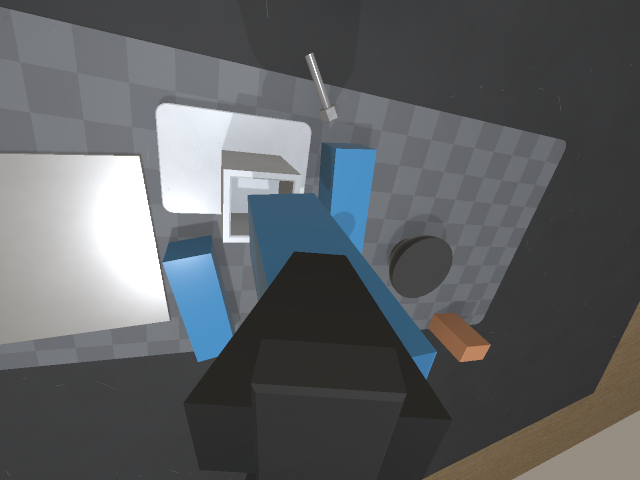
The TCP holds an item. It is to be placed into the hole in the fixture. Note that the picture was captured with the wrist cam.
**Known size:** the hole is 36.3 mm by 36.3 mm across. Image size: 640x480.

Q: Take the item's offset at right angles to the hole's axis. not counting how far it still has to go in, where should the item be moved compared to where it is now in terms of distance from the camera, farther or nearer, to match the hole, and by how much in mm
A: nearer, 3.4 mm
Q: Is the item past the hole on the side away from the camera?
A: Yes
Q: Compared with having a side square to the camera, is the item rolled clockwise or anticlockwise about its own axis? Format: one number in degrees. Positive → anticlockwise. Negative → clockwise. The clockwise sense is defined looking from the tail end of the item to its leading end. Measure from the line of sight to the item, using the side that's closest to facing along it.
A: -20
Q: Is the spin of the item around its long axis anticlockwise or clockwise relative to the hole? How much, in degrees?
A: anticlockwise, 5 deg
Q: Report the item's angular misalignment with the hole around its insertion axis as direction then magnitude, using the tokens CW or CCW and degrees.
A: CCW 5
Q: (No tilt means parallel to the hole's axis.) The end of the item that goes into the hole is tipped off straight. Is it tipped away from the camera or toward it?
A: toward
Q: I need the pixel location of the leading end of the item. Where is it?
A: (281, 224)
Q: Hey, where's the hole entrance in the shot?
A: (262, 209)
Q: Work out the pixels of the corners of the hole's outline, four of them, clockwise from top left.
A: (231, 177), (293, 181), (288, 236), (230, 236)
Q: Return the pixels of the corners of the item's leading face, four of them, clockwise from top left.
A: (247, 194), (313, 193), (309, 248), (250, 253)
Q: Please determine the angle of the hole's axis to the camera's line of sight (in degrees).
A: 21 deg
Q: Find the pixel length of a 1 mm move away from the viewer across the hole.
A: 1.6
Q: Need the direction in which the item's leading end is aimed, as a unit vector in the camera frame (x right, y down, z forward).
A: [-0.29, -0.48, 0.83]
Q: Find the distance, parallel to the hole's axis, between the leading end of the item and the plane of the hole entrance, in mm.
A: 24.0 mm
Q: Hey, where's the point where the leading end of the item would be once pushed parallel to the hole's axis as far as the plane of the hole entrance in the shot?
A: (273, 209)
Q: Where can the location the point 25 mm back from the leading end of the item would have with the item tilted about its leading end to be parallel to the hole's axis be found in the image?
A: (291, 243)
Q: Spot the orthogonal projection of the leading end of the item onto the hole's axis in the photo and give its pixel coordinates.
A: (268, 223)
